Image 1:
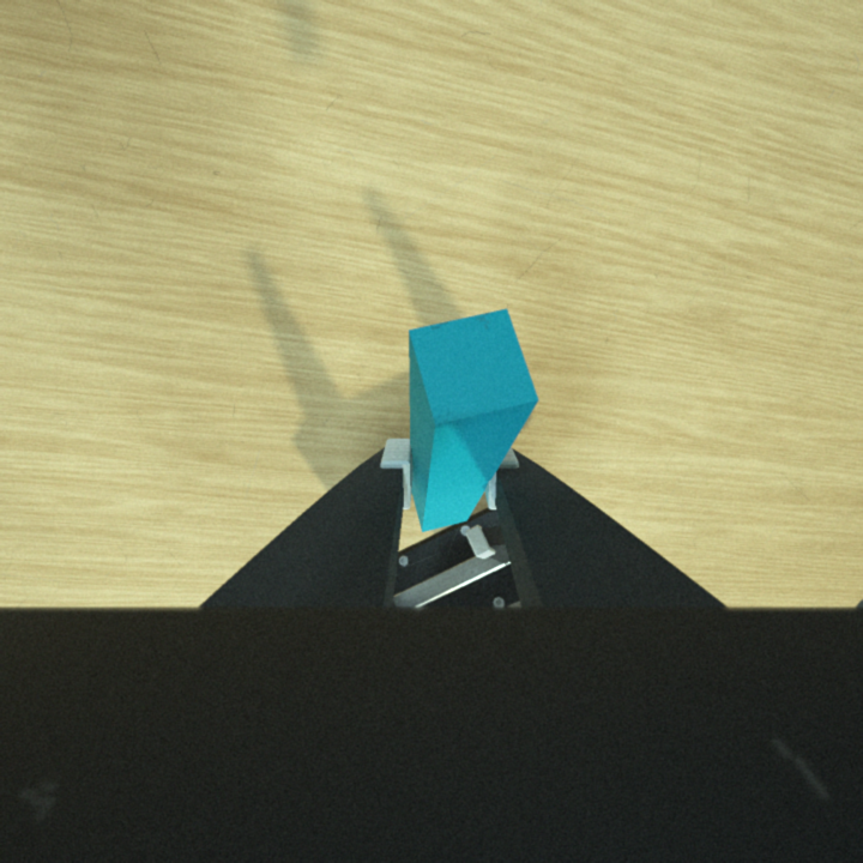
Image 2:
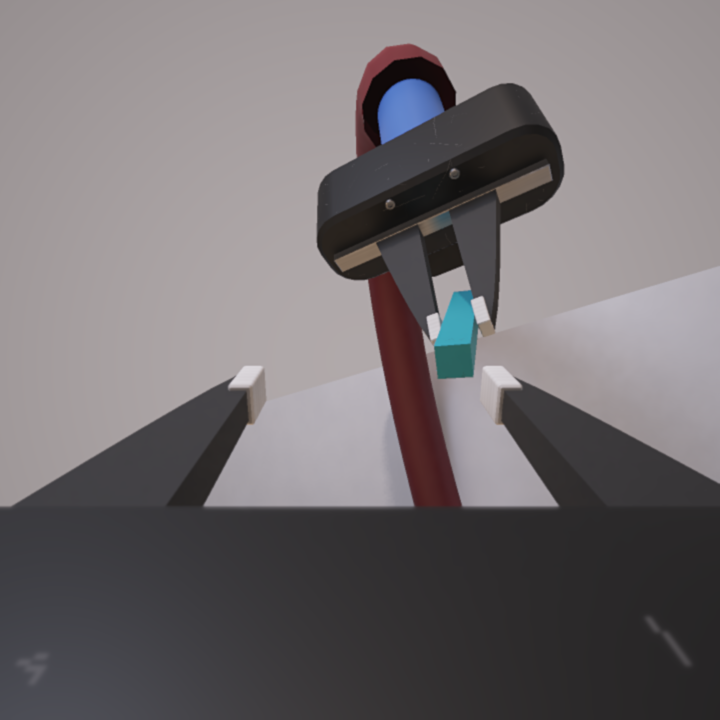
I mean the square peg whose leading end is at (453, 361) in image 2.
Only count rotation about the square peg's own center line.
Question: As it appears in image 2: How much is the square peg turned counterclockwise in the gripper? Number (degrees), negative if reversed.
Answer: -15

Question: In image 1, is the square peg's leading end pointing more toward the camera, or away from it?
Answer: away

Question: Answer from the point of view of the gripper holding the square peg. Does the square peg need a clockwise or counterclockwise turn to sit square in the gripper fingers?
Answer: clockwise

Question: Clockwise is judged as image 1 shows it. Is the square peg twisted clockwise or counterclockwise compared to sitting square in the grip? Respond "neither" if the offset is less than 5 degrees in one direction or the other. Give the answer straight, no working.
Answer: counterclockwise

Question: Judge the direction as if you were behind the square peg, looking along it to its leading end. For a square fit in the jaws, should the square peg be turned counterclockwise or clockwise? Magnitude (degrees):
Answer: clockwise, 15 degrees
